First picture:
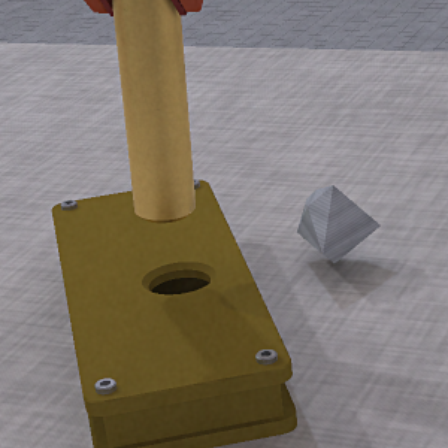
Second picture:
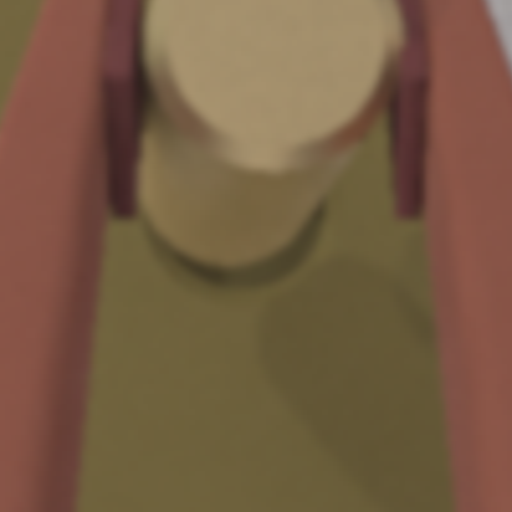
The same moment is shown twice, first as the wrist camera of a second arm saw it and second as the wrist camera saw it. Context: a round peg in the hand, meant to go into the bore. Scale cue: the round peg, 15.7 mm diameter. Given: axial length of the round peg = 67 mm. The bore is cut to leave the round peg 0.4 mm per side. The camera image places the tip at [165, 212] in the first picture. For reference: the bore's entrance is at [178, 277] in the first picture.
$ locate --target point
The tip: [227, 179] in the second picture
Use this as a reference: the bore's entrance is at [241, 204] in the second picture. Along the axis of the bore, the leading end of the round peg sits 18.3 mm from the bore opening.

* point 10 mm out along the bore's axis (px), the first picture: [173, 242]
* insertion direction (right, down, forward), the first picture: [0.10, 0.82, 0.57]
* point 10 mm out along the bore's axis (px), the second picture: [240, 191]
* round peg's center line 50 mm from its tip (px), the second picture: [259, 85]
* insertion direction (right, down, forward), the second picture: [0.00, 0.19, 0.98]
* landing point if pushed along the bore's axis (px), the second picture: [230, 204]
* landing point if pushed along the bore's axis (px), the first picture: [175, 277]
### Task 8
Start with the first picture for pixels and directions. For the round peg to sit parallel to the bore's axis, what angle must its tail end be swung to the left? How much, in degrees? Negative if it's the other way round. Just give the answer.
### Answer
+3
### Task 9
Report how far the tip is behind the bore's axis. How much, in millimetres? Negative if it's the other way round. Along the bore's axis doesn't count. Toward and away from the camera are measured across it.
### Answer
+1
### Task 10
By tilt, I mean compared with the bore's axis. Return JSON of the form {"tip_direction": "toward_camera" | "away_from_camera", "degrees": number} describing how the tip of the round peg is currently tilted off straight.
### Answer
{"tip_direction": "away_from_camera", "degrees": 2}
